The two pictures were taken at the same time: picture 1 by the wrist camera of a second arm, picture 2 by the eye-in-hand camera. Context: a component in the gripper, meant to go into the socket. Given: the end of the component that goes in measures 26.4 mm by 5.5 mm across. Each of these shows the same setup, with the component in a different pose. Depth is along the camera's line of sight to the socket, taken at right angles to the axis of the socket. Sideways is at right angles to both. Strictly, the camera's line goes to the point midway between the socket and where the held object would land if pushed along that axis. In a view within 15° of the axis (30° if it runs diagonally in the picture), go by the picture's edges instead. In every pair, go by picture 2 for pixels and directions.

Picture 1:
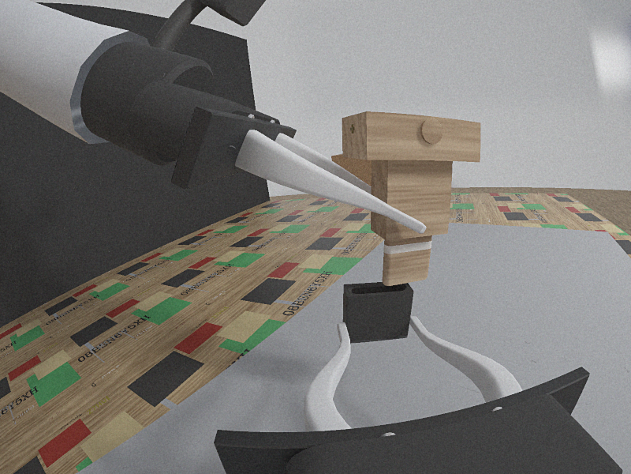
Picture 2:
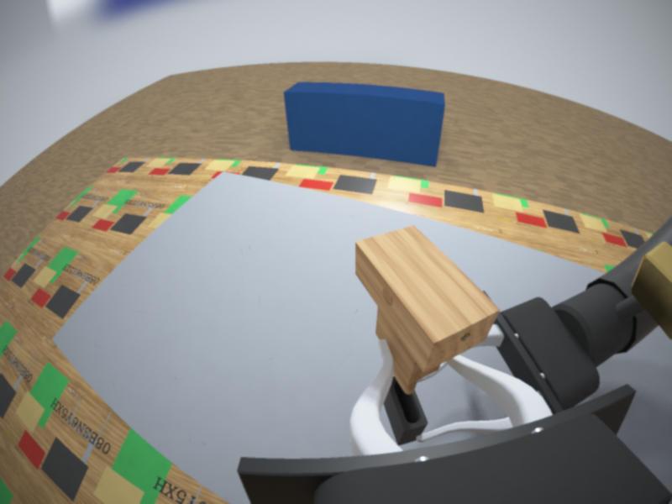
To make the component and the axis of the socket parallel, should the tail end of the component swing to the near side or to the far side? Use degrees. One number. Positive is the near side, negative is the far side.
0
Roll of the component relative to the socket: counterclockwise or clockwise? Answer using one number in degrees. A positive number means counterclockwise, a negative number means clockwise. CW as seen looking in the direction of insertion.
10
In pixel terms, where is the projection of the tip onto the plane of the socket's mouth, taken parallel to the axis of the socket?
(399, 379)
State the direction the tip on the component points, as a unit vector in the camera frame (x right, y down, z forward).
[0.04, 0.78, 0.62]

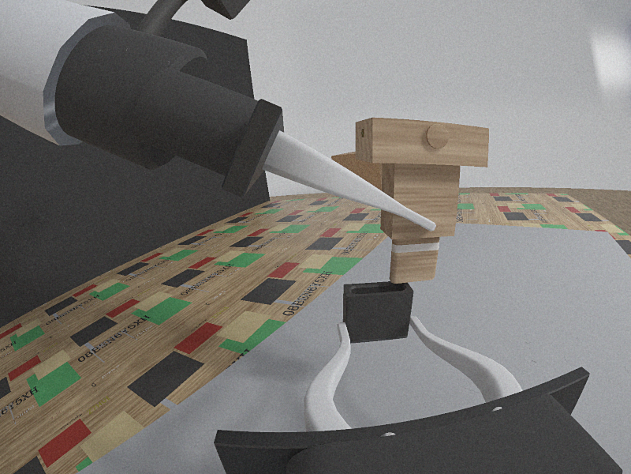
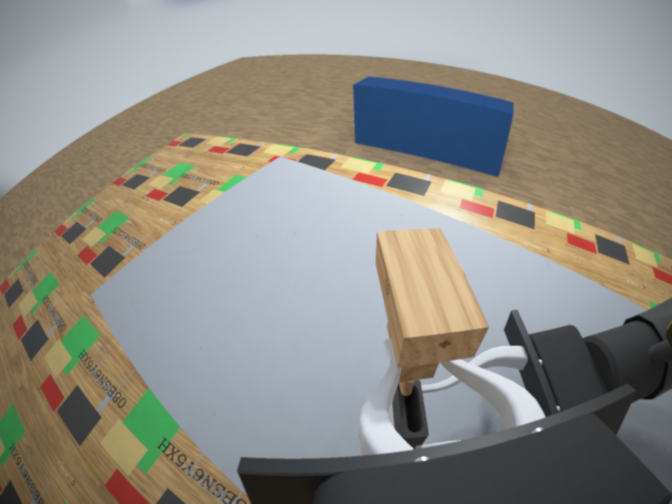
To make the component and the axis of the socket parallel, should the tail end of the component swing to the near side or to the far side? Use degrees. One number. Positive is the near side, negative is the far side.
1
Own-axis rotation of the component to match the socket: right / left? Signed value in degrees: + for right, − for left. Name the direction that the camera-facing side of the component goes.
-3
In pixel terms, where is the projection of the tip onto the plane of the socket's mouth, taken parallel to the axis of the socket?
(402, 377)
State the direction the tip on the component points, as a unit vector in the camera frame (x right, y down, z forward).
[0.04, 0.78, 0.62]

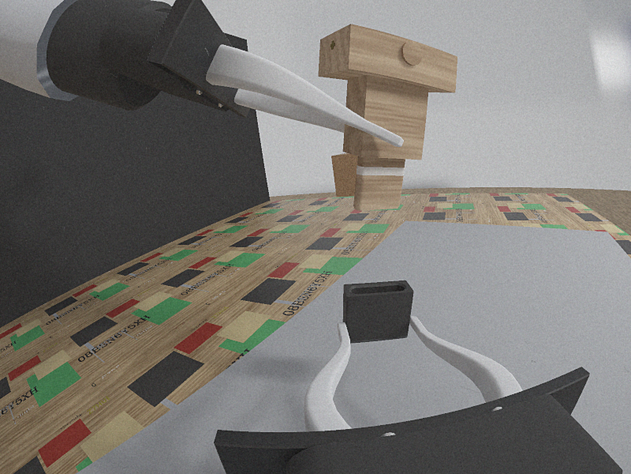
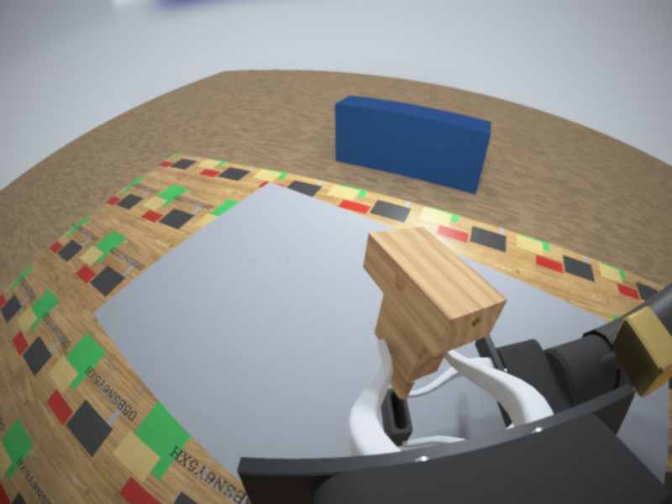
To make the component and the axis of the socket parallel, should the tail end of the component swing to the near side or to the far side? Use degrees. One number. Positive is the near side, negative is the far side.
6
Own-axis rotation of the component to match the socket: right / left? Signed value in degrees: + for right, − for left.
-19
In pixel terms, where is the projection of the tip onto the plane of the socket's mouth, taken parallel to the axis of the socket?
(384, 411)
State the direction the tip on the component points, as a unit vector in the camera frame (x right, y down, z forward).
[-0.09, 0.85, 0.53]

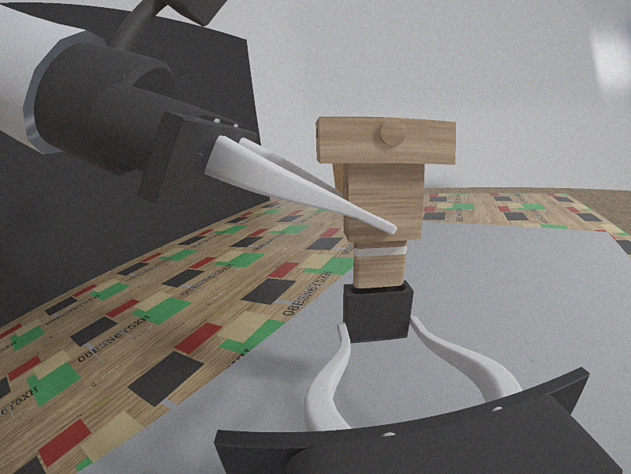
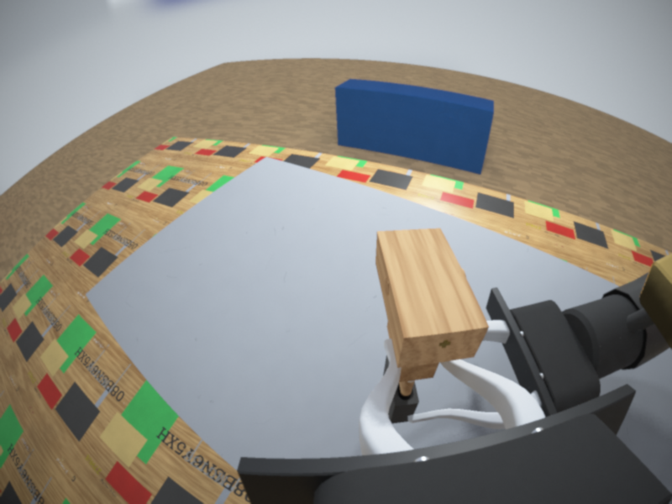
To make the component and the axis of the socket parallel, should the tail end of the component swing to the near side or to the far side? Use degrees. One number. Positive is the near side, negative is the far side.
0
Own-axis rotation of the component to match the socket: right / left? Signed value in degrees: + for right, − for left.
0
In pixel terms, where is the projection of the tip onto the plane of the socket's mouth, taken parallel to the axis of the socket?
(402, 377)
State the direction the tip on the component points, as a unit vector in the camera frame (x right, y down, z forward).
[0.04, 0.78, 0.62]
